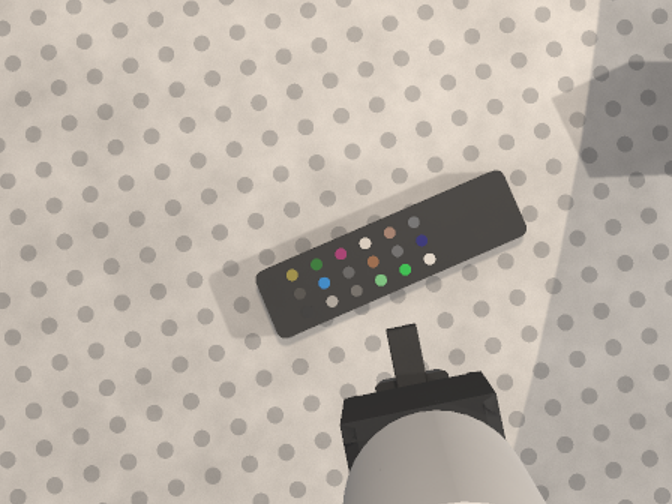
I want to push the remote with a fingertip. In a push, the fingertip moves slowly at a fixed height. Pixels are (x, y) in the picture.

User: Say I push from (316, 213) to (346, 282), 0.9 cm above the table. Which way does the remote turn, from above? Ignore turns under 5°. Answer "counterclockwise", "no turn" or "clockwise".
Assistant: counterclockwise
